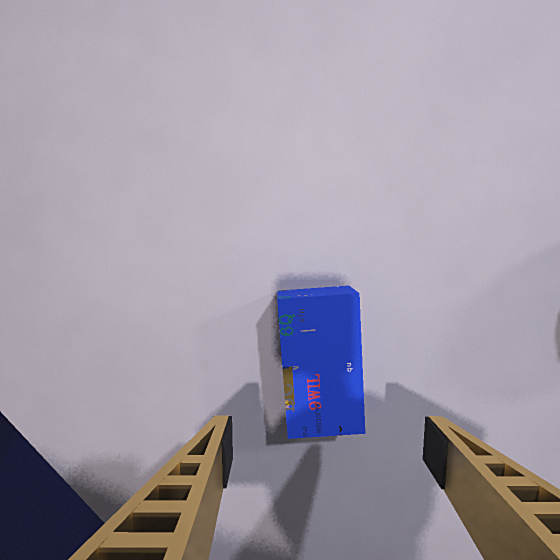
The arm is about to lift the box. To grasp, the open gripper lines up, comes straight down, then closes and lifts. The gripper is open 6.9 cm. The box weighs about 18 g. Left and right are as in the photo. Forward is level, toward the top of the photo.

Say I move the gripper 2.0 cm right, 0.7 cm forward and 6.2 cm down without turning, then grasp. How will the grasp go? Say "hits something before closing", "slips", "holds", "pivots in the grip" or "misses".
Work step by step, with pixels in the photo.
Open fingertips: (286, 357) and (413, 357)
Their height above the table: 1.0 cm
Way in: a finger hits the box at (285, 383).
Answer: hits something before closing

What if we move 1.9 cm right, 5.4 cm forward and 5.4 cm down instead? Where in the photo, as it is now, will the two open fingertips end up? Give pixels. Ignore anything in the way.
(284, 271) and (422, 272)

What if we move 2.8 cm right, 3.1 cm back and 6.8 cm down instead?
(299, 417) and (420, 417)

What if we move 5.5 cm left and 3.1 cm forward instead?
(72, 354) and (269, 354)
